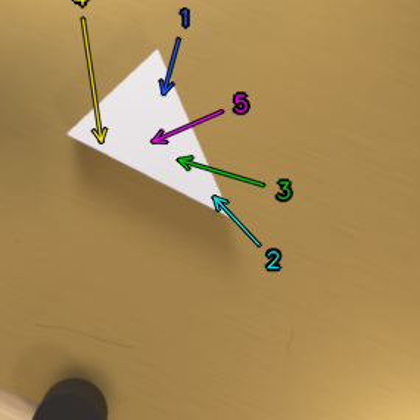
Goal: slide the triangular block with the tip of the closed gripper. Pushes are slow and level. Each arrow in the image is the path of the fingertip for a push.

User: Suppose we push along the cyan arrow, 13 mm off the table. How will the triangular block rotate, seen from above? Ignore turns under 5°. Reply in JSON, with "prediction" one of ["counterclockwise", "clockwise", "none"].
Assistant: {"prediction": "none"}
